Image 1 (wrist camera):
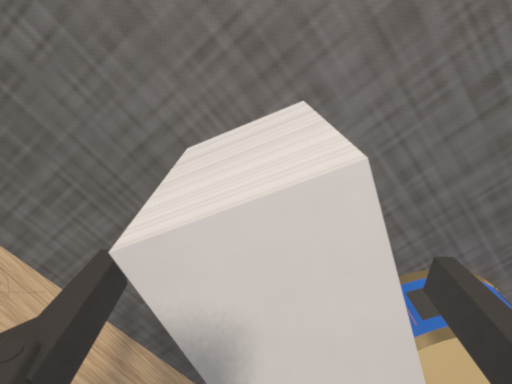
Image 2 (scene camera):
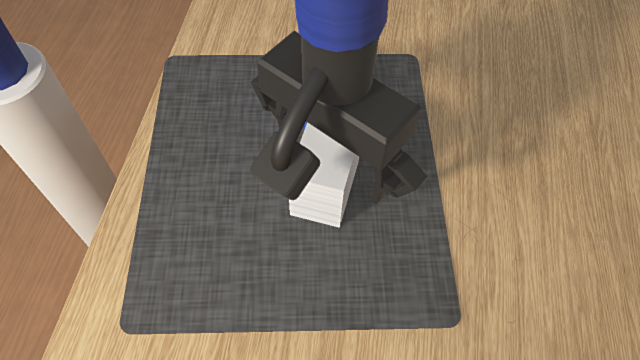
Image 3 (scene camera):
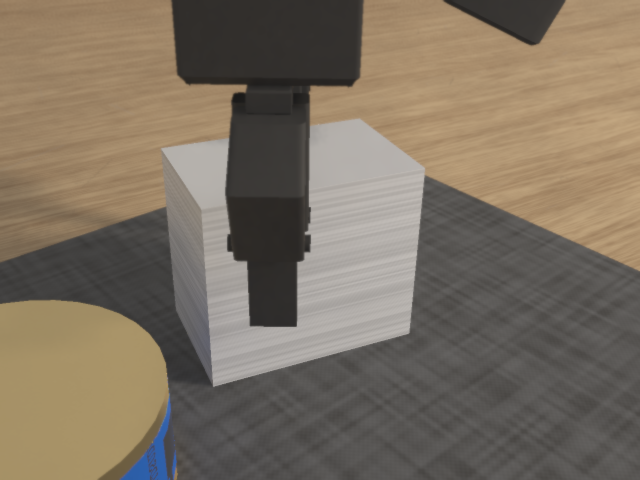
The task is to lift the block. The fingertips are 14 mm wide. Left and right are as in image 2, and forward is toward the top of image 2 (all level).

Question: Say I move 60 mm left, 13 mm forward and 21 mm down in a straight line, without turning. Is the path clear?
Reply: No.
